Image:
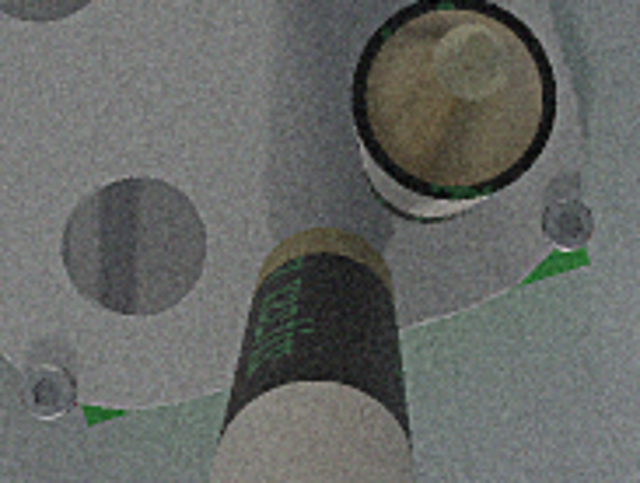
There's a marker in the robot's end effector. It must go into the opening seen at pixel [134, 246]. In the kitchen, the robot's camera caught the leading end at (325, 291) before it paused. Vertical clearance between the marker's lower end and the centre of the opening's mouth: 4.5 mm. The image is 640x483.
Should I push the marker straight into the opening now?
No. Swing the marker's rear end 14 deg up in the image, pivoting on its leading end. Move the marker 20.1 mm left and 4.7 mm up in the image. Then guide it straight in.
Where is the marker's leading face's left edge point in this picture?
(266, 291)
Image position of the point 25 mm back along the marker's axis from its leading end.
(320, 366)
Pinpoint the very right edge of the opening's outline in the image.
(206, 246)
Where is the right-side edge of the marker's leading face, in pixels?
(383, 291)
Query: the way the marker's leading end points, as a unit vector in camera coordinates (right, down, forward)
[-0.11, -0.23, 0.97]
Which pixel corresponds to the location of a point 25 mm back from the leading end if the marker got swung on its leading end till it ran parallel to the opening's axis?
(313, 299)
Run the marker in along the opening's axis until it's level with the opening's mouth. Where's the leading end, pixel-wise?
(326, 290)
